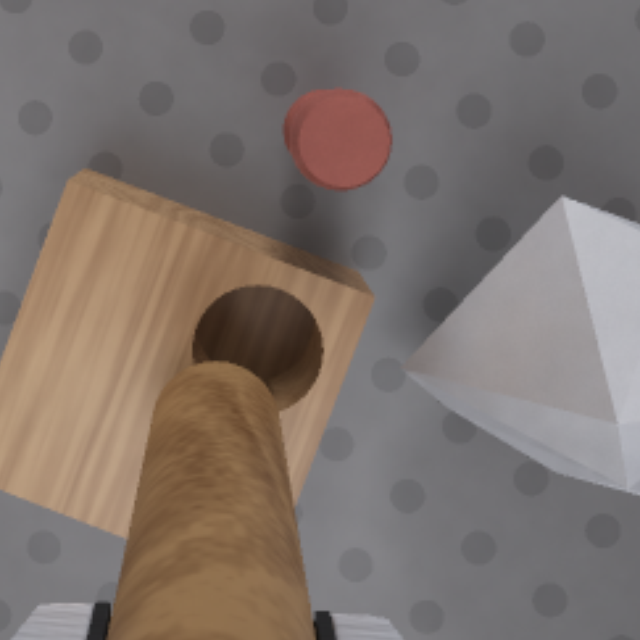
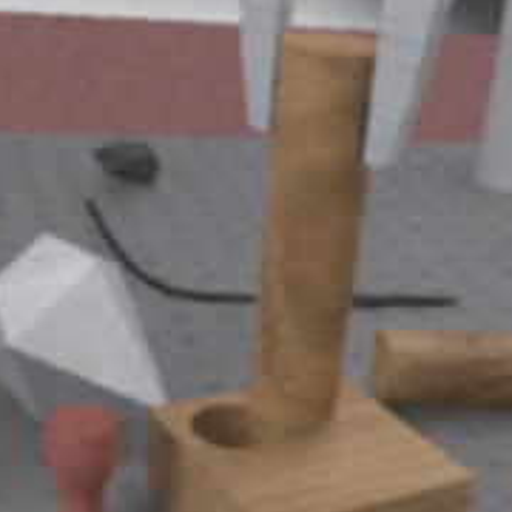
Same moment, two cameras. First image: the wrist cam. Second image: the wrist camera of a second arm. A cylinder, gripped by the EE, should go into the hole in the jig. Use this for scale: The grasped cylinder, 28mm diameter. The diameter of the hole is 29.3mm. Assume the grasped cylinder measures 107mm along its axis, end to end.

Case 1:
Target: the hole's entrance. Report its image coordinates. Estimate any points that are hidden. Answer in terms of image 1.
[257, 350]

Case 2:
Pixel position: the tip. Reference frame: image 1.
[215, 425]

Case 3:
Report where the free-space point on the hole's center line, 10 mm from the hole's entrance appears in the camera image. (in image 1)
[259, 363]

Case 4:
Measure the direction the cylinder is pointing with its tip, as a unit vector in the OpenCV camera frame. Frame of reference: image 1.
[0.04, -0.02, 1.00]

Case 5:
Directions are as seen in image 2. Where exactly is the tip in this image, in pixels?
[292, 403]

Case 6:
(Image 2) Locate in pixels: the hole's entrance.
[237, 425]

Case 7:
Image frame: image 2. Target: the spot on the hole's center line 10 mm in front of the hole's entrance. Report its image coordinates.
[239, 396]

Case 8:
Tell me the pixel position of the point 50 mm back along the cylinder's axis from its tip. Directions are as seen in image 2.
[310, 250]

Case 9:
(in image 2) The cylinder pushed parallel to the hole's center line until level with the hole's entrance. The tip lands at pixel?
[290, 421]

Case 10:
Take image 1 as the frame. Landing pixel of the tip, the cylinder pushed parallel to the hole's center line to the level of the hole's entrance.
[216, 415]

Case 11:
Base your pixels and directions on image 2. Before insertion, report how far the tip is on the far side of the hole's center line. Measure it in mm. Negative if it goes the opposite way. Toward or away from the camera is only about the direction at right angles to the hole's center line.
6.5

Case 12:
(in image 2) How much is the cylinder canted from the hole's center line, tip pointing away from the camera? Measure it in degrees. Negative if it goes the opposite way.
0.0

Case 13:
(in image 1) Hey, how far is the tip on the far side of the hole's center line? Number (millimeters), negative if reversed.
14.4

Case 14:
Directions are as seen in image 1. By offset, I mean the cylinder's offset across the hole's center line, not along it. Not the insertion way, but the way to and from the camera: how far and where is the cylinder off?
14.4 mm too far from the camera
